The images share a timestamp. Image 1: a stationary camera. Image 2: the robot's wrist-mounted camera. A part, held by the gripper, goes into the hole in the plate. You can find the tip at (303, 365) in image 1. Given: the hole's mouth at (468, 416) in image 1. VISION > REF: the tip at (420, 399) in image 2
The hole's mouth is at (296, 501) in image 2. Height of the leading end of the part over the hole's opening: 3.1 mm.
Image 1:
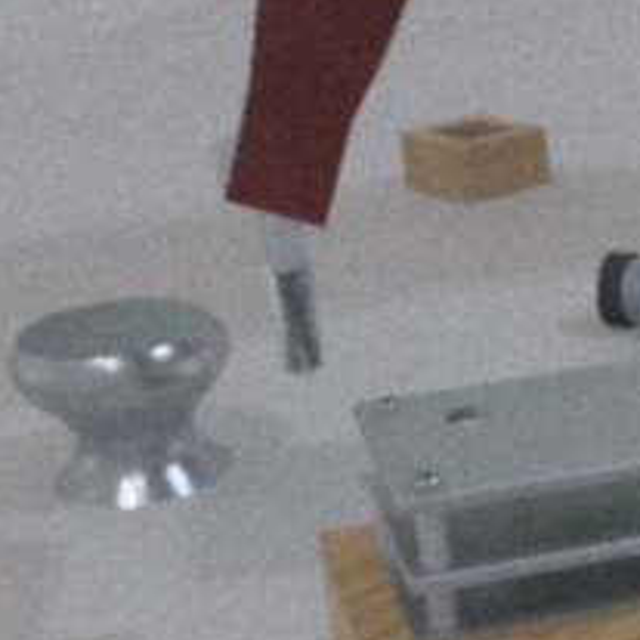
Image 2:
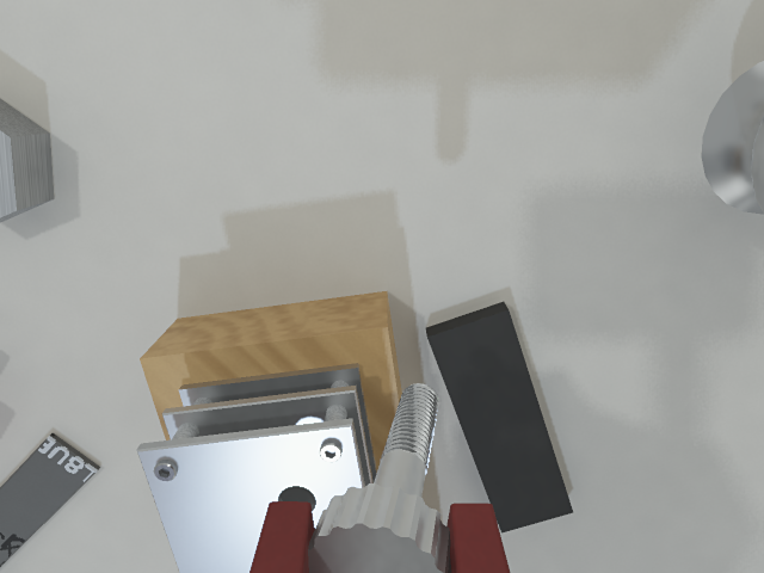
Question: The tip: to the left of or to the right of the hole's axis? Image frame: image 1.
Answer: Left
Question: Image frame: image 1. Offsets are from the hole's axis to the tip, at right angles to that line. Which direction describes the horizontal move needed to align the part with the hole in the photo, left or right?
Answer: Right
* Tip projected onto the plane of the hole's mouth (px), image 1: (305, 380)
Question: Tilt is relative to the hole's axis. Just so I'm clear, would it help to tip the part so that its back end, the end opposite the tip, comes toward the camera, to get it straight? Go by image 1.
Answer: No
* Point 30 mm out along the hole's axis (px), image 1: (450, 252)
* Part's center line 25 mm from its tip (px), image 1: (284, 244)
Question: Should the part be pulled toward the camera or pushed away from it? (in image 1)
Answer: pulled
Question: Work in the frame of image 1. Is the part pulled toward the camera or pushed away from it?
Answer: pushed
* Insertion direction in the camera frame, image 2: [0.00, -0.33, 0.94]
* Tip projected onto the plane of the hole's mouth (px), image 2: (419, 391)
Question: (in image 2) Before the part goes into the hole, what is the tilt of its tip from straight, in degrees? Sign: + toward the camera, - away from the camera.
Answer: +2°
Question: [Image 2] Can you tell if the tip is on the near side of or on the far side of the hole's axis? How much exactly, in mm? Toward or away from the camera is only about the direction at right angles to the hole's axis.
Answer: Near side, 30.7 mm
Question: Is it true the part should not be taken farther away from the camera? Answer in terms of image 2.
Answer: No
